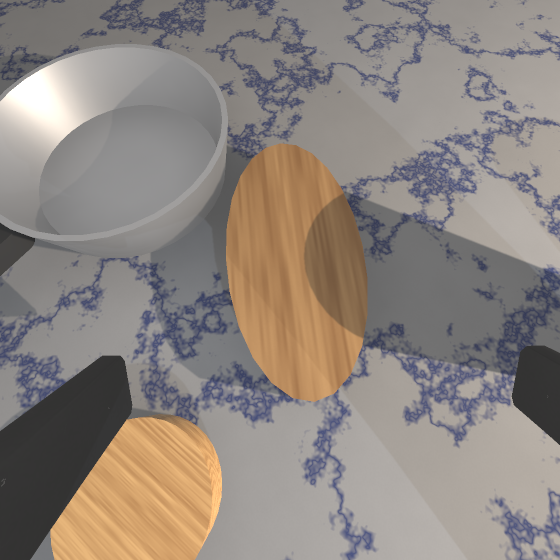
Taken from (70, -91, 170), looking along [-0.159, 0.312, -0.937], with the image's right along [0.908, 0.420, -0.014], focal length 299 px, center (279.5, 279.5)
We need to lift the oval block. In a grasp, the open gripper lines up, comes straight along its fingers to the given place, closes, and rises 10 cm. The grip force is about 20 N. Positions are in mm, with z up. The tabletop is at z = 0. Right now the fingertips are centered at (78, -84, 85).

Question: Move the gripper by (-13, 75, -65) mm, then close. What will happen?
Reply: A finger hits the oval block on the way in.

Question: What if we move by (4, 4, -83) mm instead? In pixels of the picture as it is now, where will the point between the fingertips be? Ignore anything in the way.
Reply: (312, 382)

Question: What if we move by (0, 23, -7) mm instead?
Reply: (348, 310)

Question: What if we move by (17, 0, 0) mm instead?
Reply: (382, 408)

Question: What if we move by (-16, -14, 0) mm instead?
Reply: (243, 404)

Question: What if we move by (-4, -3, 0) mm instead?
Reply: (302, 382)
